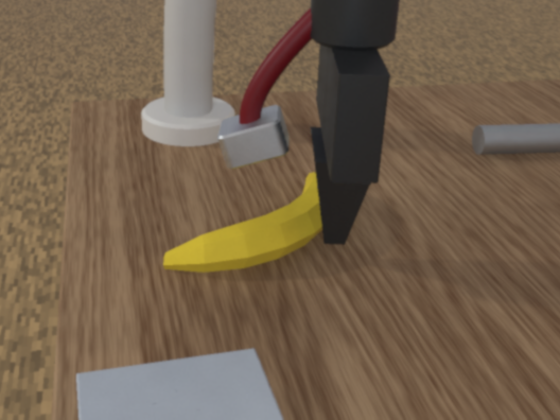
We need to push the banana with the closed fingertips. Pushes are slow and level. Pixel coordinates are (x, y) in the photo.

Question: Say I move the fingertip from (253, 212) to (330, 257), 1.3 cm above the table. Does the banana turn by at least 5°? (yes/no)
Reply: yes
